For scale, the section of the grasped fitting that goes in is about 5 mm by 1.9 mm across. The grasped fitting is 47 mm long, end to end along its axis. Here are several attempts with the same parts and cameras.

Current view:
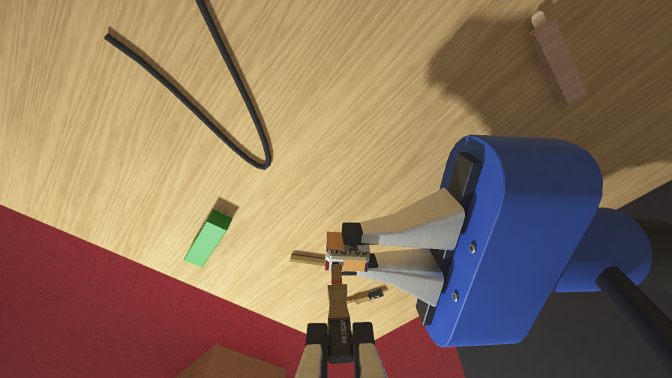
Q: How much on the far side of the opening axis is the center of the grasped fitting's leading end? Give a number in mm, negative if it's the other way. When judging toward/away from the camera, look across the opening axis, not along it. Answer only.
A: -3.6

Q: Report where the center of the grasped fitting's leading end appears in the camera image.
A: (335, 265)

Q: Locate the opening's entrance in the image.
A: (337, 263)

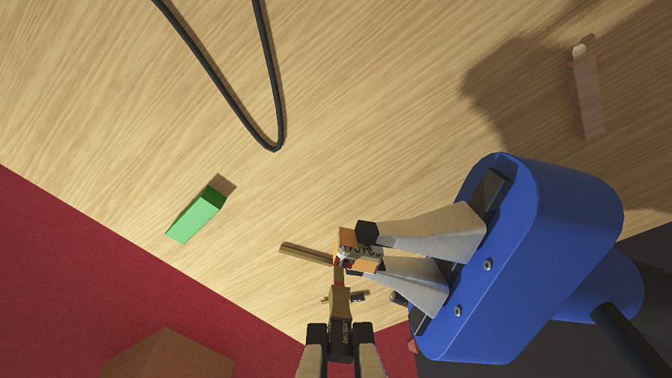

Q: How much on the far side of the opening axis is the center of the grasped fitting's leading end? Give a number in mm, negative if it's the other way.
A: 3.8

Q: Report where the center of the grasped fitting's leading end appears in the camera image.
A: (338, 267)

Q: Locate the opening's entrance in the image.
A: (348, 261)

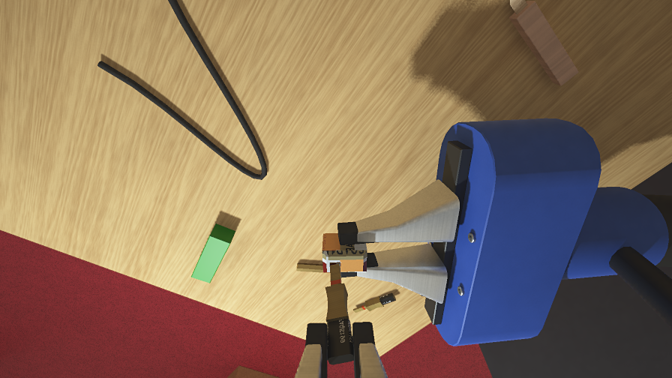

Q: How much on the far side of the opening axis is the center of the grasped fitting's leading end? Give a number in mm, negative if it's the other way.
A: -1.8

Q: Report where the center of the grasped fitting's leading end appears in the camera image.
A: (335, 265)

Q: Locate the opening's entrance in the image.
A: (335, 264)

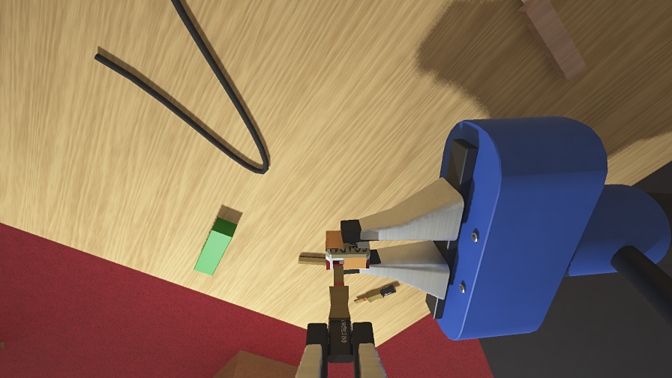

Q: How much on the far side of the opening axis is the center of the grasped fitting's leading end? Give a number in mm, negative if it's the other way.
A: 0.0

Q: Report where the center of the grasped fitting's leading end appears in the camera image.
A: (338, 267)

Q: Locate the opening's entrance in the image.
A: (338, 262)

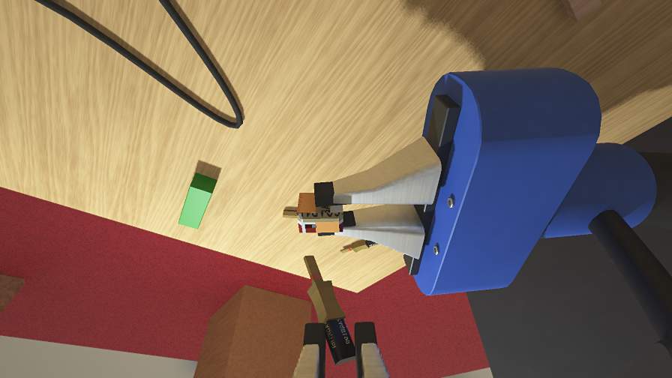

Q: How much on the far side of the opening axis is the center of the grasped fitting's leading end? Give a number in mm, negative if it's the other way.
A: 5.3

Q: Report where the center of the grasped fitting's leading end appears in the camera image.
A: (308, 256)

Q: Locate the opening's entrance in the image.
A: (310, 226)

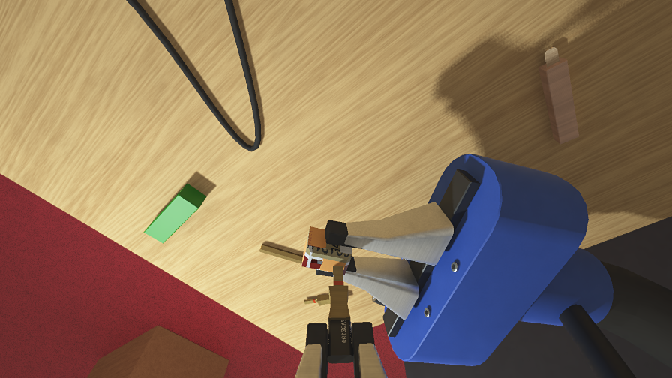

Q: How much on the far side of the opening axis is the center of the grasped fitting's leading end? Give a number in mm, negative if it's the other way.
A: 3.4

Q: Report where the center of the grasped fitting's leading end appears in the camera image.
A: (338, 267)

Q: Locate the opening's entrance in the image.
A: (316, 261)

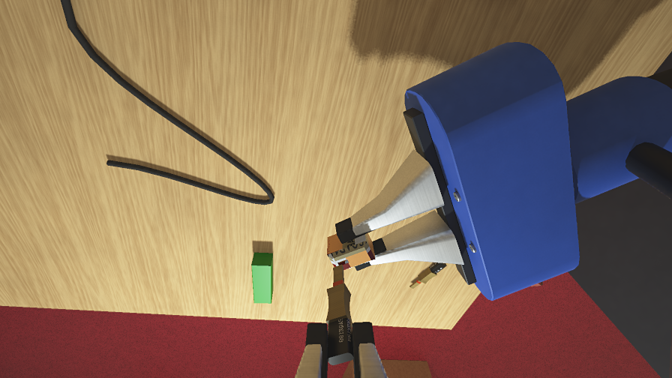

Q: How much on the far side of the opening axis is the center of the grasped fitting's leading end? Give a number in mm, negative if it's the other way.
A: -6.5

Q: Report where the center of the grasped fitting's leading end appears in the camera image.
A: (338, 267)

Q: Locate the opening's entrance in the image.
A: (343, 262)

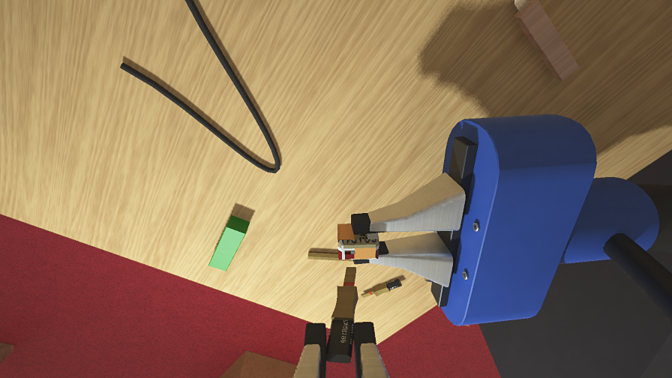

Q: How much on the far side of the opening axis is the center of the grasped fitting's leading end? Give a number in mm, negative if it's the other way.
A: -3.4

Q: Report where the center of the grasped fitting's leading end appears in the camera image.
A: (351, 268)

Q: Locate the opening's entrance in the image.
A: (349, 252)
